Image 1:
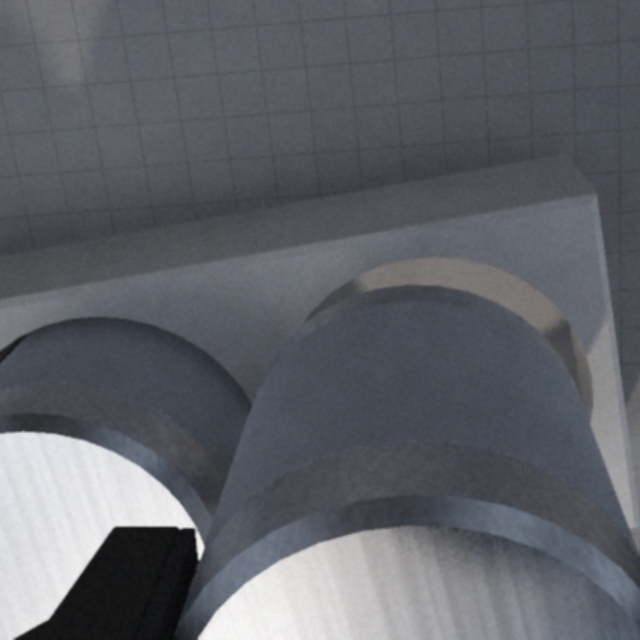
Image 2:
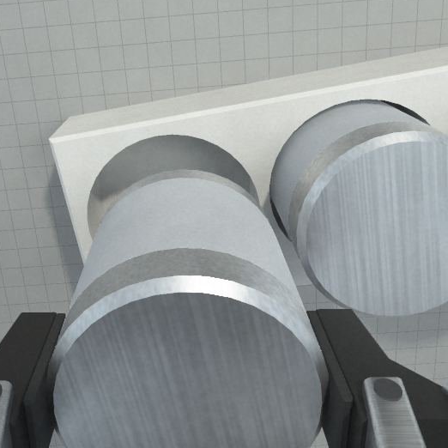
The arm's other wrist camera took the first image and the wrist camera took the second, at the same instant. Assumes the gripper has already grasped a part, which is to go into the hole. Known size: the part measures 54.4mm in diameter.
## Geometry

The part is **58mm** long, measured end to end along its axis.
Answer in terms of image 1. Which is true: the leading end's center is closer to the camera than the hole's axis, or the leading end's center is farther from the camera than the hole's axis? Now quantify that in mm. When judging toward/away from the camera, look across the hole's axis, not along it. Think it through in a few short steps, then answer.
Image 1: leading end at (416, 432), hole at (435, 405)
Image 2: leading end at (184, 250), hole at (173, 217)
Let g be the gap along the axis, d the offset away from image 1's camera, and s the offset to the right in image 1
s ≈ -3.4 mm
In image 1 it looks 4.3 mm out along the axis: 0.5 g + 0.87 d + 0.02 s = 4.3
In image 2 it looks 9.8 mm out along the axis: 0.44 g - 0.9 d + 0.06 s = 9.8
Solving: g = 15.2 mm, d = -3.7 mm
Answer: 3.7 mm closer
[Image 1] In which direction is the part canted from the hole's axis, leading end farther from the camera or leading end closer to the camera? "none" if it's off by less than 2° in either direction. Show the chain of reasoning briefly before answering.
If it were straight, the part would be seen about 31° from end-on
It's seen about 31° from end-on
Its rear end leans 31 - 31 = 0°
Answer: none
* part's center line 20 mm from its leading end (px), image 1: (417, 506)
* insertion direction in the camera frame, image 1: [0.01, -0.29, 0.96]
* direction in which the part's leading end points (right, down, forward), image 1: [0.01, -0.29, 0.96]
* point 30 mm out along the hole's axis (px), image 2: (172, 266)
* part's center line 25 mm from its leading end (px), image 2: (185, 301)
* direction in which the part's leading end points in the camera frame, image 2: [0.01, -0.29, 0.96]
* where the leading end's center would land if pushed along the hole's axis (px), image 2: (184, 227)
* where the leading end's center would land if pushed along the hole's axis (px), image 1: (415, 387)
